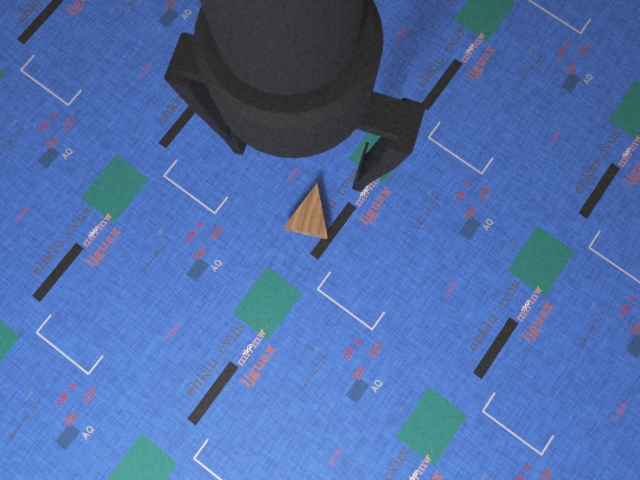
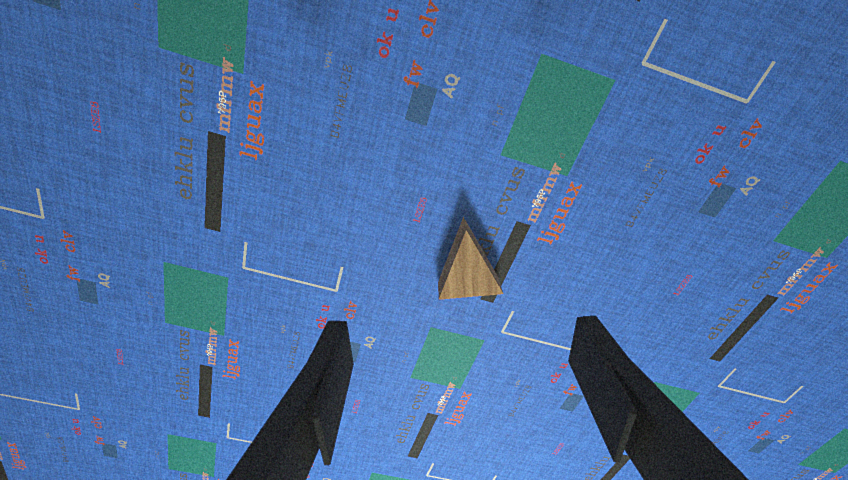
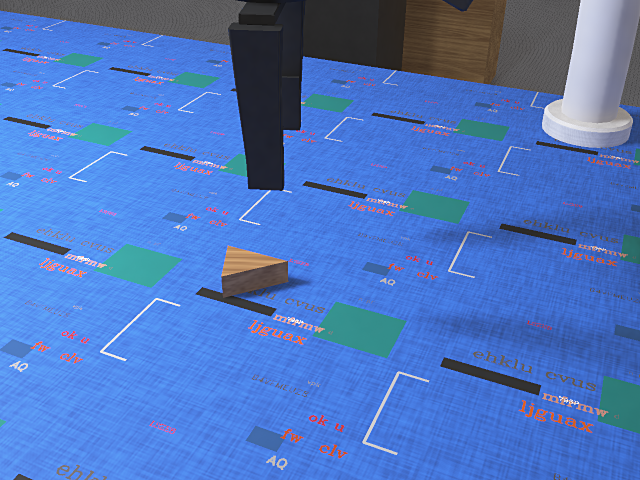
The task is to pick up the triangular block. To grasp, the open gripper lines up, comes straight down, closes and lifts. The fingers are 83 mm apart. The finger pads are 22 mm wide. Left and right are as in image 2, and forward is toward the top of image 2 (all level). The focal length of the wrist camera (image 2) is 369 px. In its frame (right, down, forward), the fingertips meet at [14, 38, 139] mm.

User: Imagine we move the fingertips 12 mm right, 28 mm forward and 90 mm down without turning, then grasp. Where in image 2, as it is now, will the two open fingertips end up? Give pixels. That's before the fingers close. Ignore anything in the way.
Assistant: [397, 191] and [546, 187]

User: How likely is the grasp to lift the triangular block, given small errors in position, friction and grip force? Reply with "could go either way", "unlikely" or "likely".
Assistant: unlikely

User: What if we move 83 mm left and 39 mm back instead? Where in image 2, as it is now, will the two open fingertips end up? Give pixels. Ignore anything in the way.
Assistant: [165, 410] and [358, 408]

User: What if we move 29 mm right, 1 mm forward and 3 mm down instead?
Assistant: [427, 334] and [645, 330]

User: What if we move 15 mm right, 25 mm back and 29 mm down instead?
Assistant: [397, 340] and [572, 337]

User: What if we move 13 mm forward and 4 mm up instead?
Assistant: [345, 324] and [582, 319]

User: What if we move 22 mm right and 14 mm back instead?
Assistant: [408, 369] and [620, 366]

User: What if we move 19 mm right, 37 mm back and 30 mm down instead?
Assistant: [407, 357] and [576, 354]

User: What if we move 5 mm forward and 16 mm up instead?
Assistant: [340, 365] and [591, 361]

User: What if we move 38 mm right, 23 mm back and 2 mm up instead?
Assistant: [449, 390] and [657, 387]
